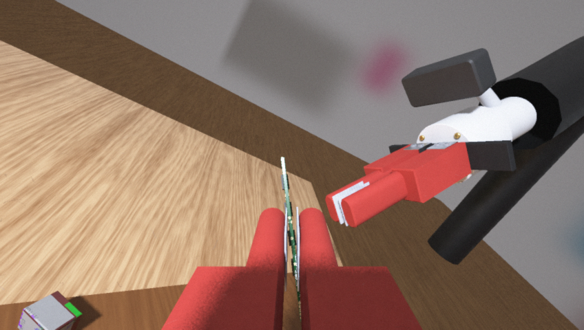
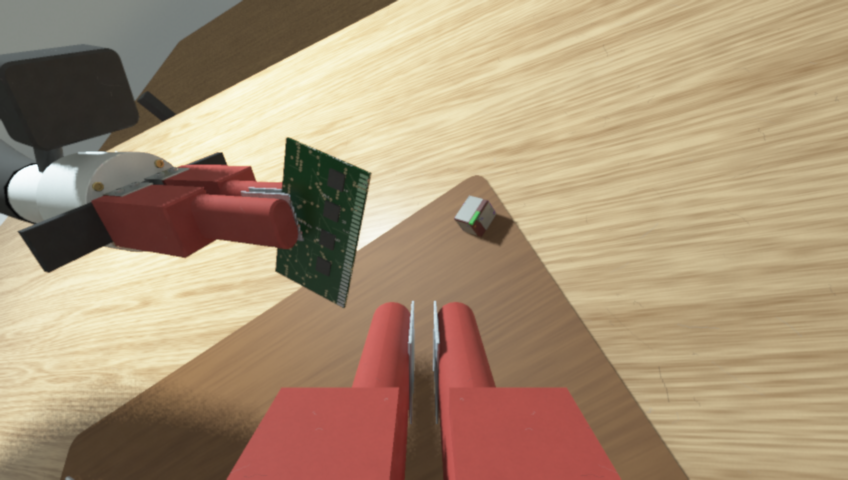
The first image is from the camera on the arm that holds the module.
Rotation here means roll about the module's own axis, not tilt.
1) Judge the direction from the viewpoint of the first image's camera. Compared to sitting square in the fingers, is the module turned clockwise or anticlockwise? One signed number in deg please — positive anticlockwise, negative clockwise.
7.1
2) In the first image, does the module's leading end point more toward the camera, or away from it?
Away
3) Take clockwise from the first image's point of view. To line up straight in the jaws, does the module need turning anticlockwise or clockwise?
Clockwise
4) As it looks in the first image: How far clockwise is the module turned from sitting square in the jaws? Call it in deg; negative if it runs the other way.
-7.1
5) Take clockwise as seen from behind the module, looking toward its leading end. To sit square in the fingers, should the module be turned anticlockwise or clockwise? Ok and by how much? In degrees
Clockwise, 7.1°
